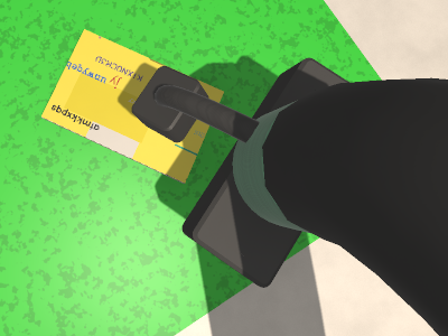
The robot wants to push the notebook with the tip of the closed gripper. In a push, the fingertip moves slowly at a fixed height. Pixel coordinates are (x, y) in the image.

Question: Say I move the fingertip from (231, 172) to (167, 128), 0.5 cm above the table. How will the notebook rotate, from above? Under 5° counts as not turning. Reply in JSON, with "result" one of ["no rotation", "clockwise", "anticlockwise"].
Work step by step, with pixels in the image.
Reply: In the image, it goes mostly left.
The center of mass is at (132, 105).
The push's line passes through the center of mass.
Pushing left, through the center of mass, slides it with almost no turn.
Answer: {"result": "no rotation"}
